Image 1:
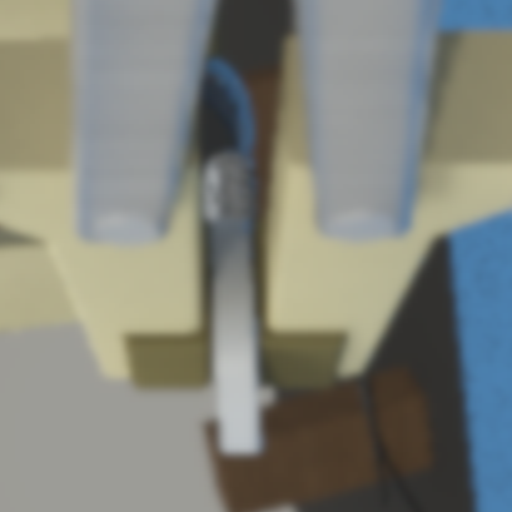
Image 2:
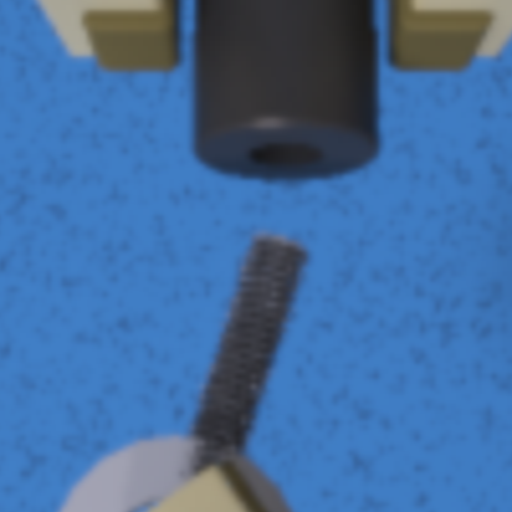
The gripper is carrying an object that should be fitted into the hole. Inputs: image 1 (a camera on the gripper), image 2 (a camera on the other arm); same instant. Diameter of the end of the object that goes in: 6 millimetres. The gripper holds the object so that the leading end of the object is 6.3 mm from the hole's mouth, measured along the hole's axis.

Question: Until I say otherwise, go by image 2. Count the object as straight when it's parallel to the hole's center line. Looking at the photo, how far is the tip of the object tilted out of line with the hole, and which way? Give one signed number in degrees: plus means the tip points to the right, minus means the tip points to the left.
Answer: 18°
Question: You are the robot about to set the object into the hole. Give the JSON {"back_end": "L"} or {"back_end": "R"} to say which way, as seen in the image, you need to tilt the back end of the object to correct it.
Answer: {"back_end": "R"}
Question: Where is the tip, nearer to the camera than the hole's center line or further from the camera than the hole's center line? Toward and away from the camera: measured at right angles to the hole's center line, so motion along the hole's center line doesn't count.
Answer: further
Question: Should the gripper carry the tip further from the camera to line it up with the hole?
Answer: no
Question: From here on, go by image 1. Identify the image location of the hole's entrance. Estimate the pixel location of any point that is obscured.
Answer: (167, 163)
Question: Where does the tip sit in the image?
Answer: (230, 174)
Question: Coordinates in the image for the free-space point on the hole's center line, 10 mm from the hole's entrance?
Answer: (163, 182)
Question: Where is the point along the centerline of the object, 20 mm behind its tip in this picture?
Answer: (233, 273)
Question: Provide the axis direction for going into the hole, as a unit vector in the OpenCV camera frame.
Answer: [0.05, -0.37, 0.93]
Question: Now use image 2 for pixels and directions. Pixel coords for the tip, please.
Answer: (281, 243)
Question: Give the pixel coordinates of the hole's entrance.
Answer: (286, 155)
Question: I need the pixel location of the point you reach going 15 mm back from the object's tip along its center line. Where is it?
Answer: (232, 396)
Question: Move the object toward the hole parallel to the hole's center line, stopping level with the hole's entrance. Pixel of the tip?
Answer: (281, 179)
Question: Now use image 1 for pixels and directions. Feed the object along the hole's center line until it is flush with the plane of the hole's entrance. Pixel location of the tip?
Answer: (230, 162)
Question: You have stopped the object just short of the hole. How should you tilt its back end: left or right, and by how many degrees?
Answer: Left, 2°
